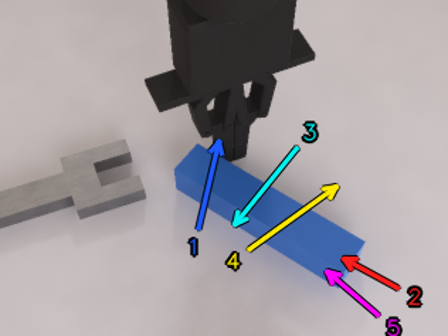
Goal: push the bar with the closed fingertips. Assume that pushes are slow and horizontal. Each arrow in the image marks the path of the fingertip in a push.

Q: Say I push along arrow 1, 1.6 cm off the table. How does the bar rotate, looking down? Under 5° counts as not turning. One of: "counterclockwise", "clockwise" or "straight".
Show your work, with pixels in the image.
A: The push goes from (198, 228) to (218, 141).
In the image, it goes mostly up.
The center of mass is at (265, 213).
The push's line passes left of the center of mass.
Pushing up, left of the center of mass, turns it clockwise.
Answer: clockwise
